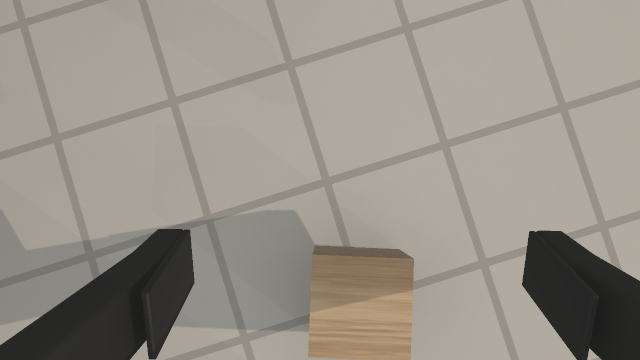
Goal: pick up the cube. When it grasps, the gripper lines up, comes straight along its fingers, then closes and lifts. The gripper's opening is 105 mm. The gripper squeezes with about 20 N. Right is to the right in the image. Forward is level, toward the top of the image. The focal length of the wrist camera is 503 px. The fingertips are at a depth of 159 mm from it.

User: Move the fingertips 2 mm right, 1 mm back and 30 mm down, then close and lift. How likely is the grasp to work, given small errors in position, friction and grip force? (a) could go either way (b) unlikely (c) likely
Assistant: c

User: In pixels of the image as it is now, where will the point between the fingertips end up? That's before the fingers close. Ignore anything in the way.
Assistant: (357, 250)
